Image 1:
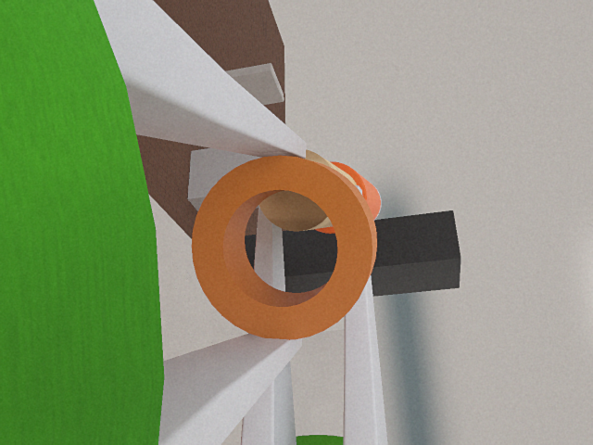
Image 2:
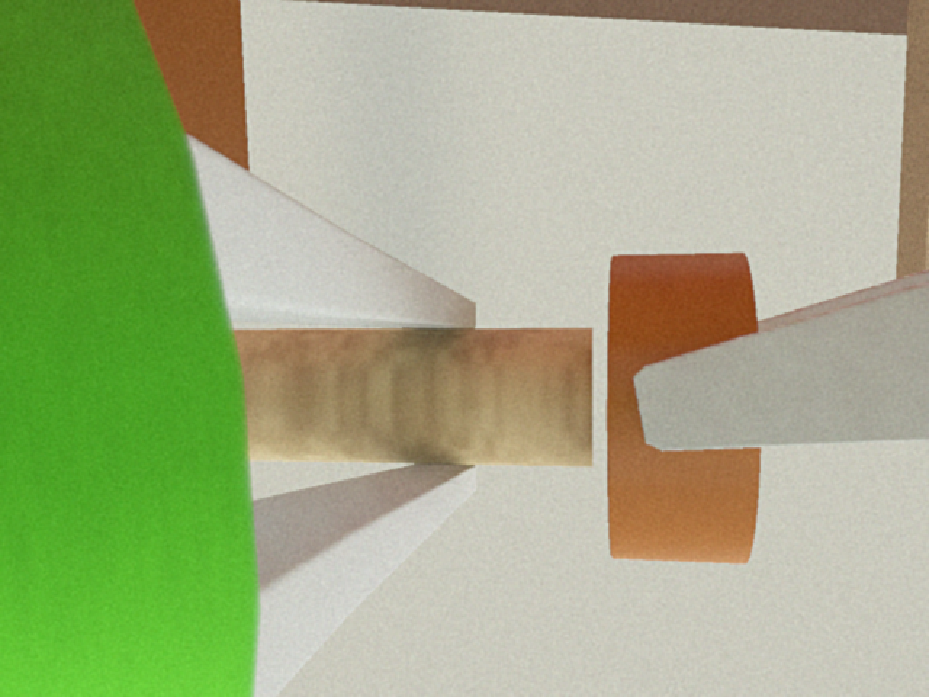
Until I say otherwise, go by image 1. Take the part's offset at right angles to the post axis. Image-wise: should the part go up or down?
Up

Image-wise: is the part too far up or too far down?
Too far down

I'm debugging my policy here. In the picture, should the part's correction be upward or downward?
Upward

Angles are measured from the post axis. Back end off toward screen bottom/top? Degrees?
Toward screen bottom, 2.9°
